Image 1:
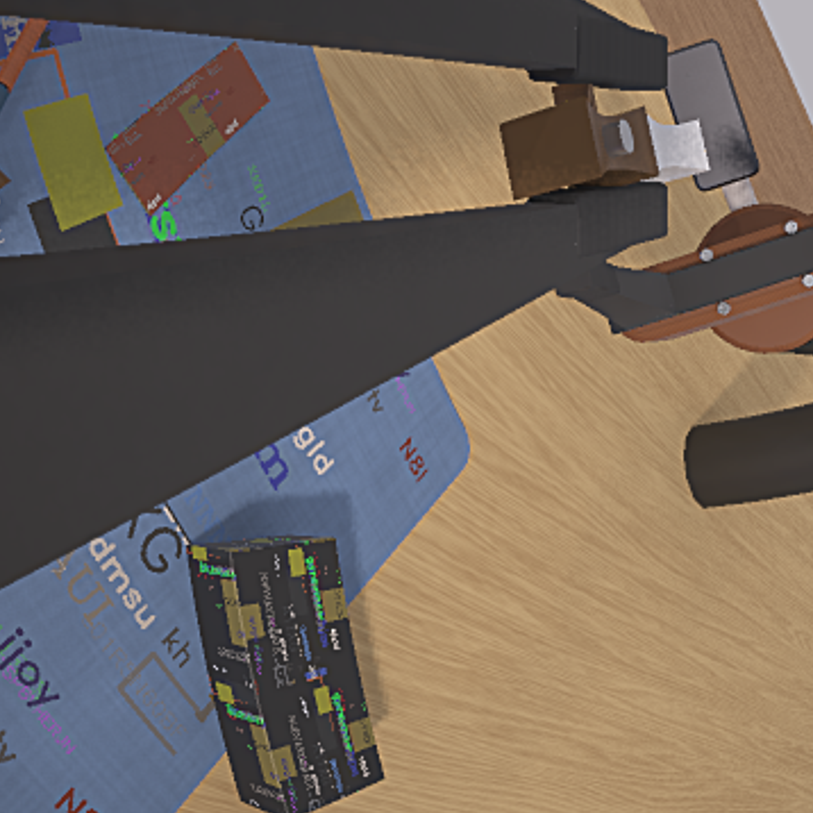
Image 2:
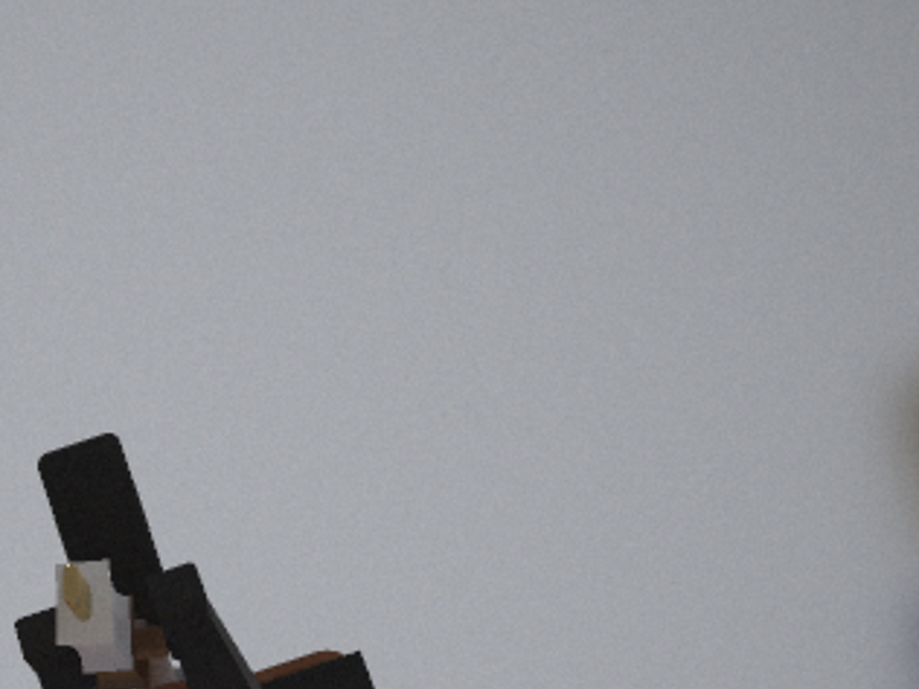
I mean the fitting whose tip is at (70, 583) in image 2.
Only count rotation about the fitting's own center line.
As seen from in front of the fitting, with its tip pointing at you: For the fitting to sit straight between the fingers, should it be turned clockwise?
no
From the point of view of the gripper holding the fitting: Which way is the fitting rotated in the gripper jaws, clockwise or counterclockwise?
counterclockwise
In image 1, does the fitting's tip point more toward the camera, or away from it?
away
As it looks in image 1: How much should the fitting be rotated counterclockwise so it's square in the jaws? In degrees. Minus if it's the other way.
-14.7
